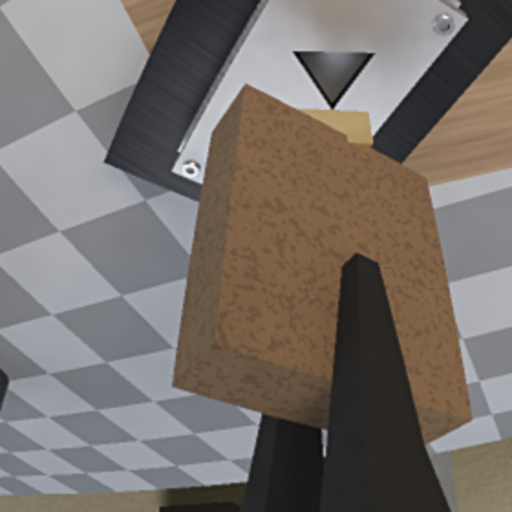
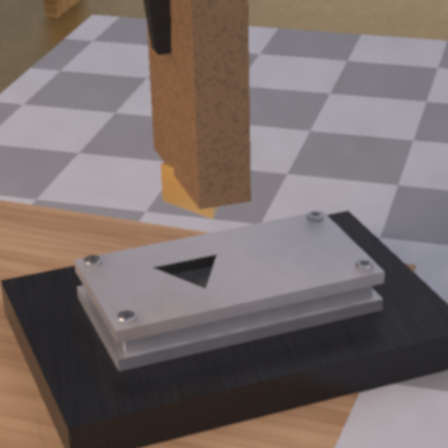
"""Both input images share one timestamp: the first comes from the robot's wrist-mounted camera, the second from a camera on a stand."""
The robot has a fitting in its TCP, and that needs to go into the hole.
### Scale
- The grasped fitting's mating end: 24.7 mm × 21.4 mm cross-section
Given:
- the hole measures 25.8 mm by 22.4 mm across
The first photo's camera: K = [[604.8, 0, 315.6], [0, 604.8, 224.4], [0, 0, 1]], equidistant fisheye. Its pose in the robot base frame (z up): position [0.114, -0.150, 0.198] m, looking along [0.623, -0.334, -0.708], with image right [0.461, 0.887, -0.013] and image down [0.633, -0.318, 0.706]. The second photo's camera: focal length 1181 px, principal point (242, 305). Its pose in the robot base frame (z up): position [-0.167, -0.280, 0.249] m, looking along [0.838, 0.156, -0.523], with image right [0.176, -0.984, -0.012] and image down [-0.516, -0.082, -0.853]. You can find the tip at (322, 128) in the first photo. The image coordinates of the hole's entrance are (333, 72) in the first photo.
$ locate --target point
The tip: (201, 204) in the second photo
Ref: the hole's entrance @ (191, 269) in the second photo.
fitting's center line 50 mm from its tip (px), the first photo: (327, 266)
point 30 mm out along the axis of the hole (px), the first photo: (334, 127)
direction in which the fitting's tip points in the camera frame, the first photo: [-0.02, -0.73, 0.69]
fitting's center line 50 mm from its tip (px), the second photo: (196, 68)
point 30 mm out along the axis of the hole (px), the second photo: (188, 196)
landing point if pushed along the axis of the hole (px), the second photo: (203, 269)
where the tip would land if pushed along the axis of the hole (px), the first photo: (322, 79)
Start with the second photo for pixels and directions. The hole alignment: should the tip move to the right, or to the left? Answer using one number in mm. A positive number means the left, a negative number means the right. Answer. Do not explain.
+4.3
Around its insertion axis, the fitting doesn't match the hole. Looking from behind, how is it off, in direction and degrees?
Clockwise by 3°
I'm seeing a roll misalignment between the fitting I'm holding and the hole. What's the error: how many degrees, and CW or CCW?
3° CW
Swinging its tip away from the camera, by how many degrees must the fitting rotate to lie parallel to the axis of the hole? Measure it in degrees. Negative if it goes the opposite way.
+2
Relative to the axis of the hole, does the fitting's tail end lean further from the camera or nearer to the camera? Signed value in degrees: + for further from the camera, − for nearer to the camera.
+2
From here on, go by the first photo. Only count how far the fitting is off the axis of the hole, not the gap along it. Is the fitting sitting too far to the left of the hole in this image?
Yes
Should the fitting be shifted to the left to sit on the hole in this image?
No
